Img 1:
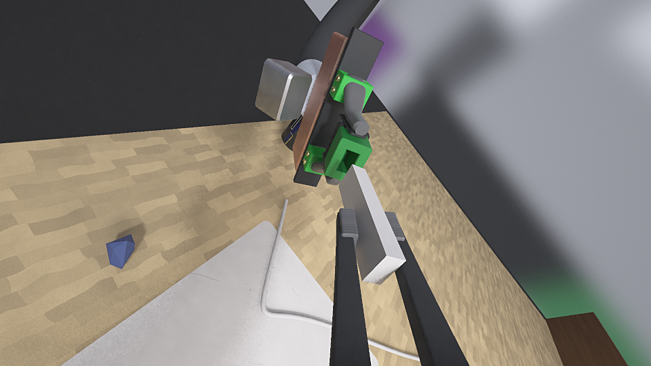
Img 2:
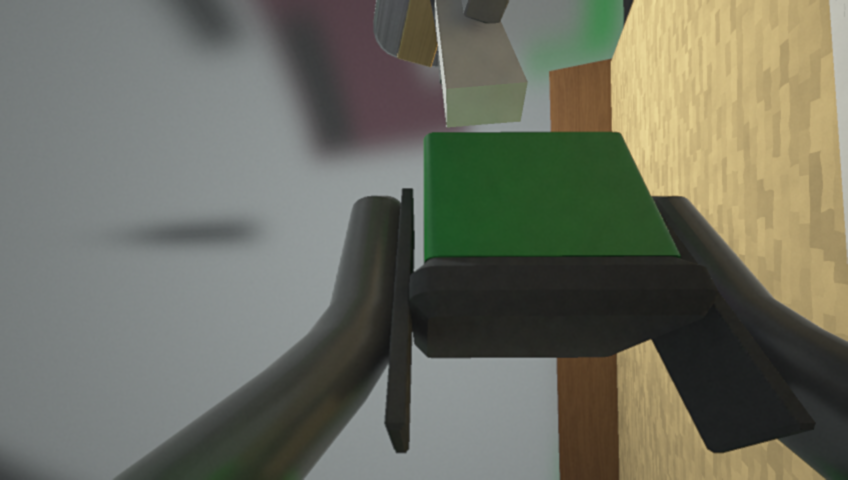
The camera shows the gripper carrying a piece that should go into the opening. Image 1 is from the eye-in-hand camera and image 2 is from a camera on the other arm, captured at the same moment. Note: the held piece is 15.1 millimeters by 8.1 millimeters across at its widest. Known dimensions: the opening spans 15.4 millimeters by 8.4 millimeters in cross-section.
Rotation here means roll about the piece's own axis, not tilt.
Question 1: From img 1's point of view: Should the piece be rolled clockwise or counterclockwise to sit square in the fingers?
counterclockwise

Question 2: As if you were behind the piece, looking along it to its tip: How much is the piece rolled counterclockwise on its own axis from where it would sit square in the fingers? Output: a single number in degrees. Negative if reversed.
-20.7

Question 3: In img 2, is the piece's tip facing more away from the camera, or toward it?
toward

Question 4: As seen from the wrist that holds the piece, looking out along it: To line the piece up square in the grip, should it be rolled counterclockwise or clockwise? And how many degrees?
counterclockwise, 20.7 degrees
